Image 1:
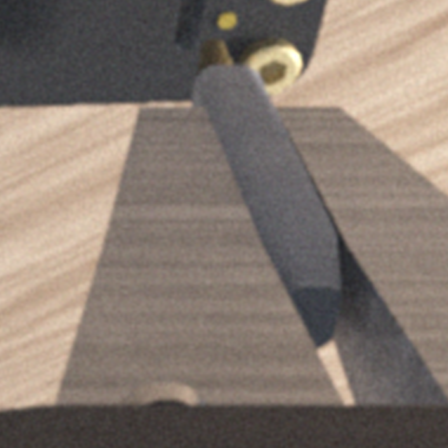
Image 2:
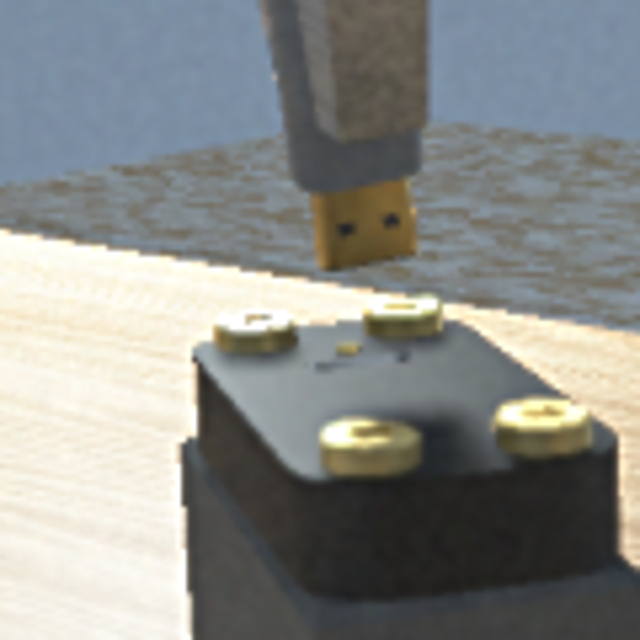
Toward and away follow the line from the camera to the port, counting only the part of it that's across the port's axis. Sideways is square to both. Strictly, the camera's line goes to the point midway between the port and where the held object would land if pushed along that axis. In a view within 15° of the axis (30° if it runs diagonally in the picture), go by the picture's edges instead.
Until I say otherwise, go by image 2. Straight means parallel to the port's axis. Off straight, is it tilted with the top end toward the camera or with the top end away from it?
Top toward
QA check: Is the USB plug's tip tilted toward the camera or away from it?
The tip is tilted 6° away from the camera.
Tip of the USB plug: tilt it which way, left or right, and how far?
5° to the left
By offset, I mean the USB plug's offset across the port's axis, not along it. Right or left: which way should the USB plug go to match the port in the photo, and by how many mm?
Left, 1.2 mm
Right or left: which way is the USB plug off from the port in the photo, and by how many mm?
Right, 1.2 mm
